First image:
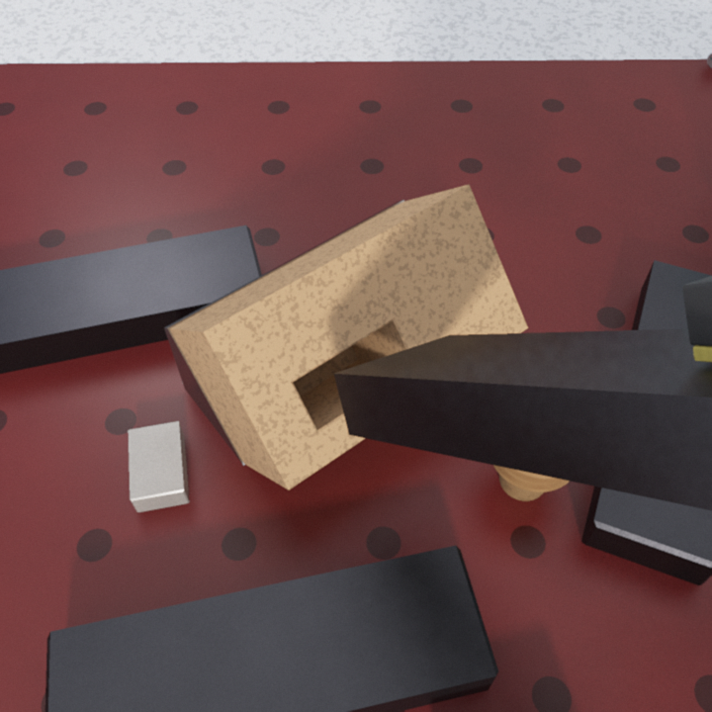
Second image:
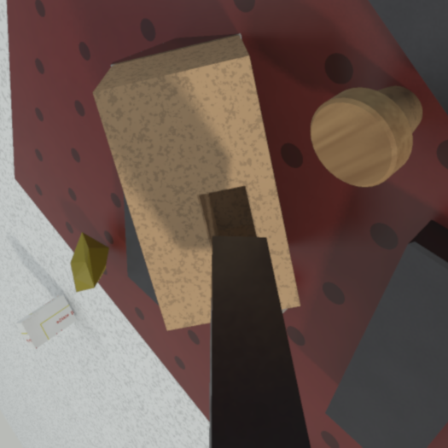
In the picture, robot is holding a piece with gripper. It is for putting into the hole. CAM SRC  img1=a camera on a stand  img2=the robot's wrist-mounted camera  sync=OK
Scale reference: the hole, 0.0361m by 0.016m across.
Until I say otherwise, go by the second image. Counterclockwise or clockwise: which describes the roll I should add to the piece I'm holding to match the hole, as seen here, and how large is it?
Counterclockwise, 14°.
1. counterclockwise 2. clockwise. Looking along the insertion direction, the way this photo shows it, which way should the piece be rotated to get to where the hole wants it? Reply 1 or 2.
1
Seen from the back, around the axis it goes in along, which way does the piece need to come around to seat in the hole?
Counterclockwise
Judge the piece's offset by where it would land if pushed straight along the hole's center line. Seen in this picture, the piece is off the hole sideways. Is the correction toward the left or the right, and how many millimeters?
Toward the right, 0.7 mm
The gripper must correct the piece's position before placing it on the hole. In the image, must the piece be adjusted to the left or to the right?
To the right
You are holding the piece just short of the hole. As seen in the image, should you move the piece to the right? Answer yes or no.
Yes
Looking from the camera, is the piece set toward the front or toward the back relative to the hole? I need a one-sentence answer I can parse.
It is set toward the back.
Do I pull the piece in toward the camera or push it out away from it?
Pull it in toward the camera, 1.6 mm.
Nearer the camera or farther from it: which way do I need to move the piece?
Nearer the camera.
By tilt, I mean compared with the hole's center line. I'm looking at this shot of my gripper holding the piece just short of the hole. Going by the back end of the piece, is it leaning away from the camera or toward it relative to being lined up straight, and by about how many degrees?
Toward the camera, 4°
